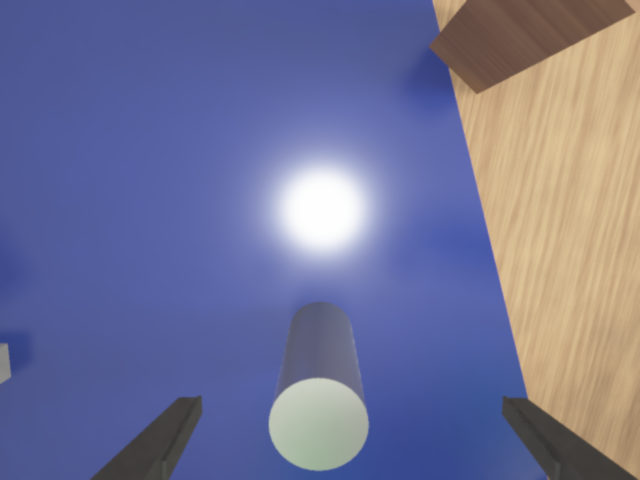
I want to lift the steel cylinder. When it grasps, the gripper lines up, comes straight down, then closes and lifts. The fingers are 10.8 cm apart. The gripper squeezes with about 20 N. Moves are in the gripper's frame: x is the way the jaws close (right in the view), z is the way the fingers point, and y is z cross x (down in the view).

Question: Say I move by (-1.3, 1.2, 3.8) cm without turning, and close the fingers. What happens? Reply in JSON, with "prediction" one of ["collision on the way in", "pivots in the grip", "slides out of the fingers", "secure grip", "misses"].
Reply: {"prediction": "secure grip"}
